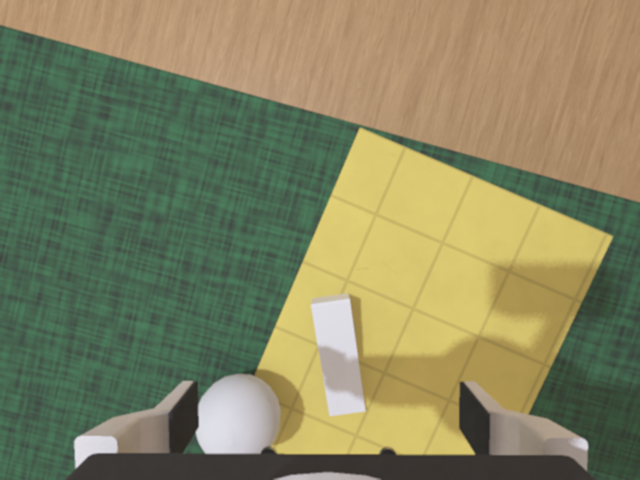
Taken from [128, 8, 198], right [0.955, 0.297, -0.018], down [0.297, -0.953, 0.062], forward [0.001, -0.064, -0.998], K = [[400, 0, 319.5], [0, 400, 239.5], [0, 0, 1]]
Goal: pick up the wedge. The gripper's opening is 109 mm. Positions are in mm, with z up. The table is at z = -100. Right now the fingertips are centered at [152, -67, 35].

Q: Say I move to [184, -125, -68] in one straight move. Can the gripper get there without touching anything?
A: No.

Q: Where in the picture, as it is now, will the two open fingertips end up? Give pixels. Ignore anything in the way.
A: [267, 424] and [426, 425]

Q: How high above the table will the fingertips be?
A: 32 mm
